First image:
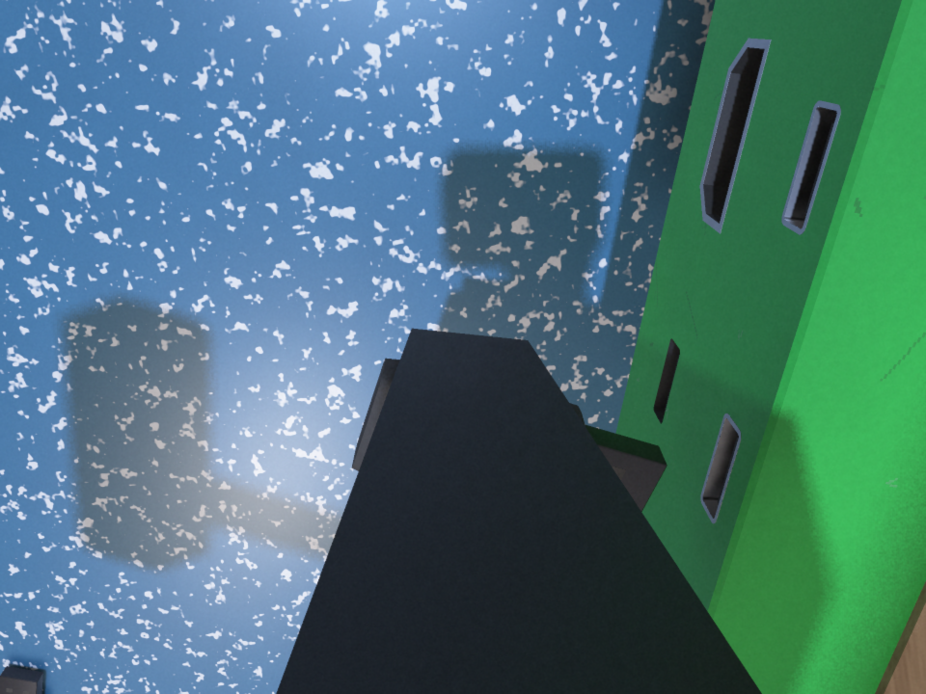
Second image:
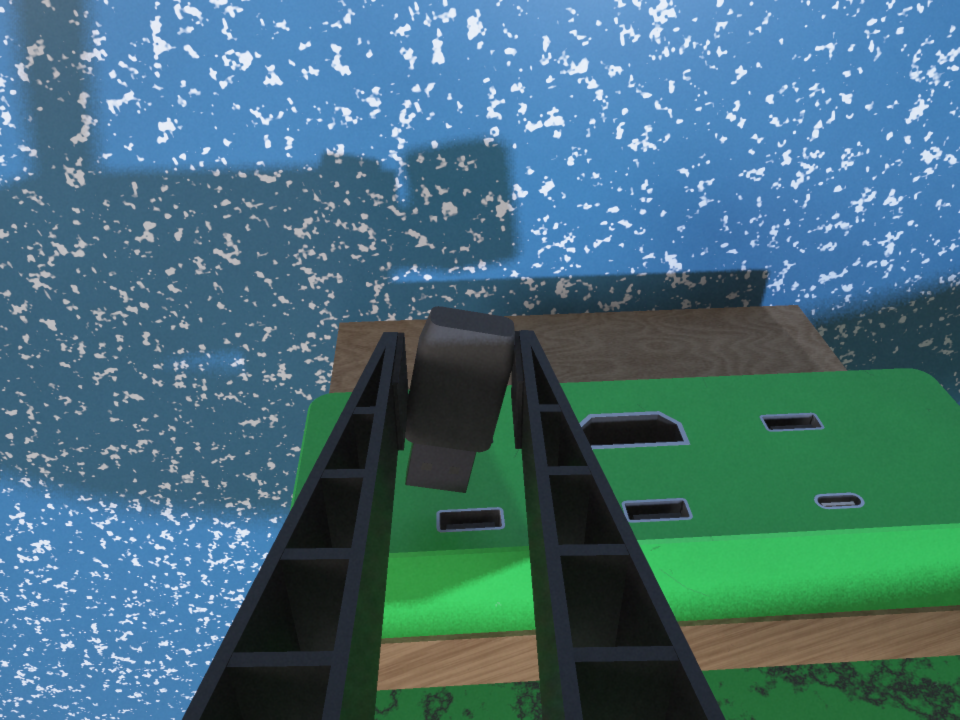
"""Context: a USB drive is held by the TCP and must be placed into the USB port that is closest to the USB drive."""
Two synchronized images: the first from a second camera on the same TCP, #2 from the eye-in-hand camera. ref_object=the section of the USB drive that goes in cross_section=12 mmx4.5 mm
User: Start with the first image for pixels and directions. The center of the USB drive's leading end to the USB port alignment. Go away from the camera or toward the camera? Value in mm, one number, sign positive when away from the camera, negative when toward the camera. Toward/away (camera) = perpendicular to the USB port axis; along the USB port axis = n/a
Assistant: -6.4

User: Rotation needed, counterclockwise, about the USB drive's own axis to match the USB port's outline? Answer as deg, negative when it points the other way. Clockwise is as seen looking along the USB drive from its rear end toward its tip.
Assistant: 2.8

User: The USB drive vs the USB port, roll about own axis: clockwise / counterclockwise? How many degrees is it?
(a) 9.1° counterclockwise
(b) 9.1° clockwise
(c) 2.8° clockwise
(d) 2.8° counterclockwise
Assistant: c

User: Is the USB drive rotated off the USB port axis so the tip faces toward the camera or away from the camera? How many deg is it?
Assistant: 6.1° away

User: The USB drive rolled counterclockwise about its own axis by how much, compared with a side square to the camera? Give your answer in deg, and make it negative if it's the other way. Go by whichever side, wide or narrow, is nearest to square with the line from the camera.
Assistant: -31.5
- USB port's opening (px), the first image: [720, 468]
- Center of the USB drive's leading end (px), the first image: [644, 491]
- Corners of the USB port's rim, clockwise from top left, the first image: [726, 416], [739, 435], [714, 520], [702, 498]
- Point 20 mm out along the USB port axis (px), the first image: [562, 453]
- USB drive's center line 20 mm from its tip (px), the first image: [502, 451]
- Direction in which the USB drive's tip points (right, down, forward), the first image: [0.95, 0.28, 0.15]
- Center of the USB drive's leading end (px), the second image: [435, 481]
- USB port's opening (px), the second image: [470, 519]
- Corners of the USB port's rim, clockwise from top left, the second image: [439, 512], [500, 509], [502, 527], [439, 530]
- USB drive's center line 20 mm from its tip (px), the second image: [454, 402]
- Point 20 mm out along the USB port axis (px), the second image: [469, 443]
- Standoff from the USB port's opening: 7.3 mm
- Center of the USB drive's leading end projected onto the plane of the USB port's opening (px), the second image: [437, 508]
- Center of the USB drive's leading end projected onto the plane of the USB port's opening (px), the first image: [698, 495]
